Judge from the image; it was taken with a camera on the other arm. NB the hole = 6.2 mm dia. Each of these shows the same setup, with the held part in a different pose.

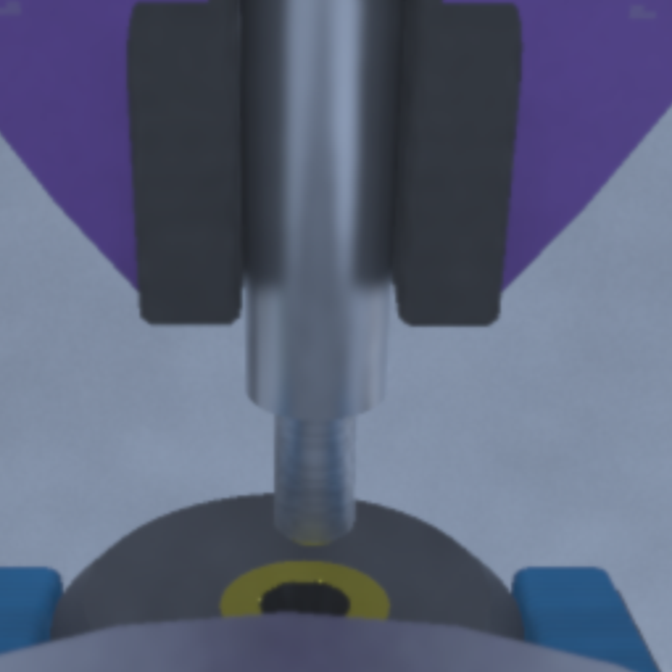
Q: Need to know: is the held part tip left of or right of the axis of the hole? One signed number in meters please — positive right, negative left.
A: +0.0005
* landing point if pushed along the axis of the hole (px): [313, 574]
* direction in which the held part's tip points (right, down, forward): [0.00, 0.83, 0.56]

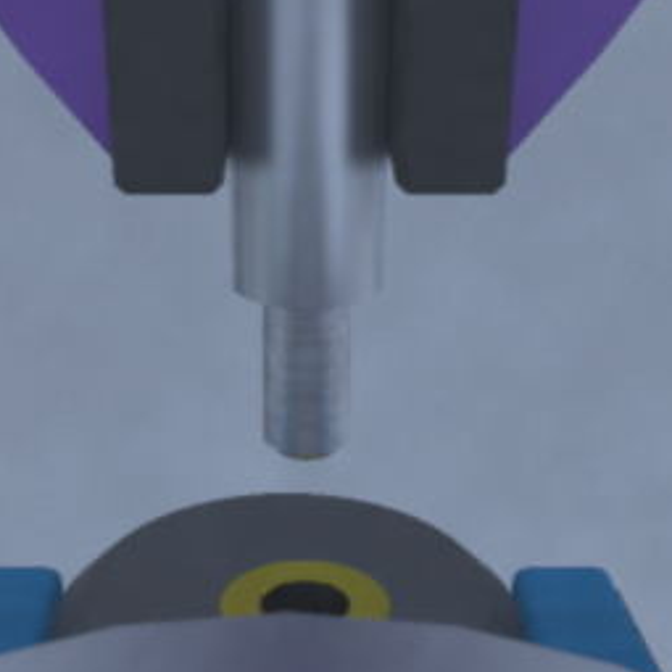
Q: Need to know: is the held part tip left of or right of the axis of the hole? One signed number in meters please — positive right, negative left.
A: 0.0000
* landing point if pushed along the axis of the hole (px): [304, 604]
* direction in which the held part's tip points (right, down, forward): [0.00, 0.85, 0.52]

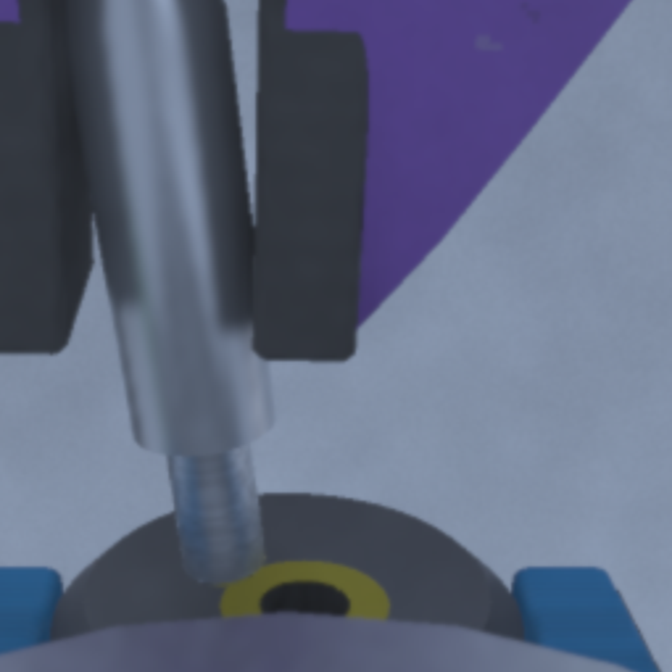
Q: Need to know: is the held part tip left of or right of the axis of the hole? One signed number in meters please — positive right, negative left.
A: -0.0053
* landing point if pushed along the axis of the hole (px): [227, 603]
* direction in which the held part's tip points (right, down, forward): [0.11, 0.85, 0.51]

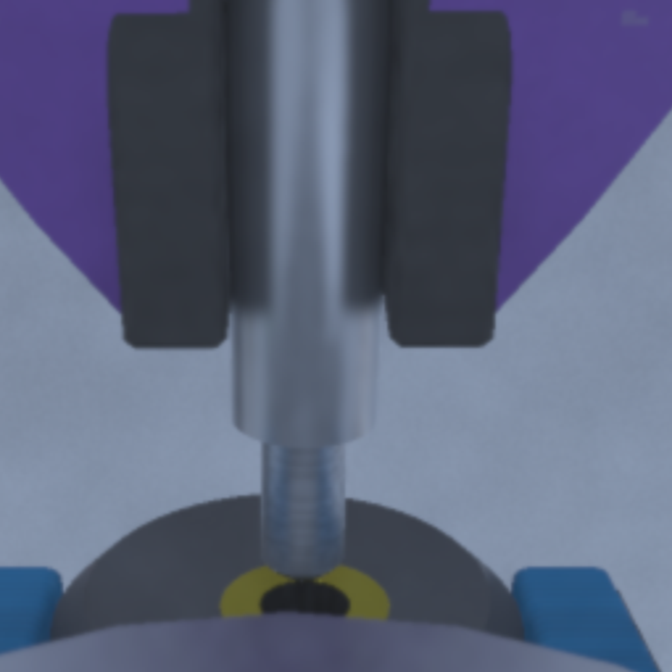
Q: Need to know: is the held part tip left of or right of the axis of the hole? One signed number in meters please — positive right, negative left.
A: -0.0002
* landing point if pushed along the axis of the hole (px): [301, 603]
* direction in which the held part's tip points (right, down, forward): [-0.01, 0.85, 0.52]
